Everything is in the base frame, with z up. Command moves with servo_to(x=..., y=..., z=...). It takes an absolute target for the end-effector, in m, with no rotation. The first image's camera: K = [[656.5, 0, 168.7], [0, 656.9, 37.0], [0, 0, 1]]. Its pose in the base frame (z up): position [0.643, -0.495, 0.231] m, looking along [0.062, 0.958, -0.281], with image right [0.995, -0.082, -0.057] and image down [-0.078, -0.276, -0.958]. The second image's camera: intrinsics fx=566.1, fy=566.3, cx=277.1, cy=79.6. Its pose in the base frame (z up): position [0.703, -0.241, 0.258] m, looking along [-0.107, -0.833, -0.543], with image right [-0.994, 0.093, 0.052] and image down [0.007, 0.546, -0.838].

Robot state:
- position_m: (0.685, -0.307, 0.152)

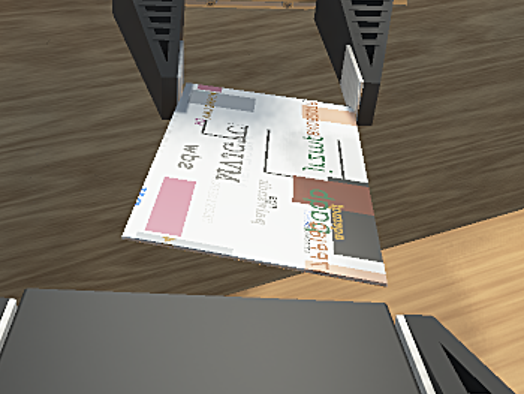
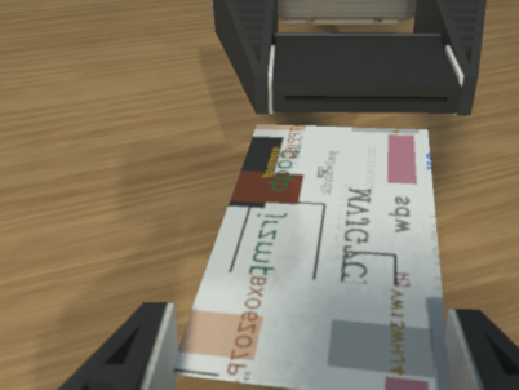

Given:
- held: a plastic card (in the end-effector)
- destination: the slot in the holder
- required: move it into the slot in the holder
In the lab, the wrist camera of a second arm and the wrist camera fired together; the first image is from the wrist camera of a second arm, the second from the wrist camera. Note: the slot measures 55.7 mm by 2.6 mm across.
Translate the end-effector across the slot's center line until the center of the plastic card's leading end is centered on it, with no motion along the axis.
servo_to(x=0.675, y=-0.306, z=0.152)
